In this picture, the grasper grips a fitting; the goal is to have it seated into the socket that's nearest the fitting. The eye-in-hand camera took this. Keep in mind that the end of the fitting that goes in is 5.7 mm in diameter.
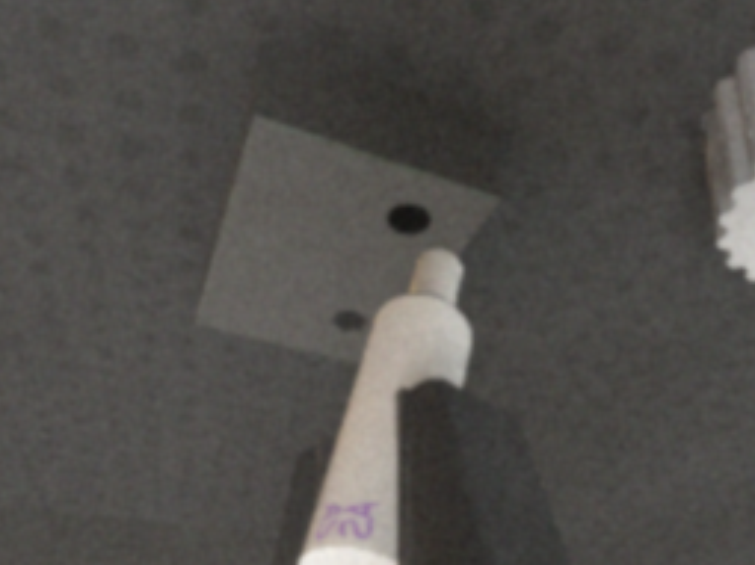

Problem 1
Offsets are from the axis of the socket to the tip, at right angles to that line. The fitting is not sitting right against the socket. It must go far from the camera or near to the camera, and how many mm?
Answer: Far from the camera, by 1.8 mm.
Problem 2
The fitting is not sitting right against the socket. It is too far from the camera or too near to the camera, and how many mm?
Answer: Too near to the camera, by 1.8 mm.
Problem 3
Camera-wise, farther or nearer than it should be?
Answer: Nearer
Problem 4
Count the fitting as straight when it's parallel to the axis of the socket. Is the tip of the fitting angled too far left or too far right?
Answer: Too far right
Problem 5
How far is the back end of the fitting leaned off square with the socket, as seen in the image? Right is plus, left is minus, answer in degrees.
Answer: -10°
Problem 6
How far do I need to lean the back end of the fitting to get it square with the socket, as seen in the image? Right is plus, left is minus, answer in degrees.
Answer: 10°
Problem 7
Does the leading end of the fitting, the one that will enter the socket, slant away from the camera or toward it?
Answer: away
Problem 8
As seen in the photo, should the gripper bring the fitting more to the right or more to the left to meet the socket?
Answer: It should bring it more to the left.
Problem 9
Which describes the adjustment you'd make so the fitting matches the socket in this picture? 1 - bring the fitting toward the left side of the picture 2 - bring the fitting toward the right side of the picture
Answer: 1
